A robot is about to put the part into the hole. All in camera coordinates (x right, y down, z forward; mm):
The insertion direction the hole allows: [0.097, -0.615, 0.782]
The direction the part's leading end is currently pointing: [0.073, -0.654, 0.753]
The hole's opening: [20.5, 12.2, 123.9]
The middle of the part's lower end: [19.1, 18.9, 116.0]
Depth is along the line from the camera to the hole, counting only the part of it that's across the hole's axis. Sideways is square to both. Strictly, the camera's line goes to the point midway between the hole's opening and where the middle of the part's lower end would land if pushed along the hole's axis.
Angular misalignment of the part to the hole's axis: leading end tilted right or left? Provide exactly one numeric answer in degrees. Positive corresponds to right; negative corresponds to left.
-1
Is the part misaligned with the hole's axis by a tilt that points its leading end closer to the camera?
Yes
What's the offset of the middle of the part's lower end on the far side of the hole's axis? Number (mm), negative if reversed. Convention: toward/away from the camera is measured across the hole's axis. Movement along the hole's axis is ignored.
+0.3
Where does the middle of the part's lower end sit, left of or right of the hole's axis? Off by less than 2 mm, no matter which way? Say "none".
none
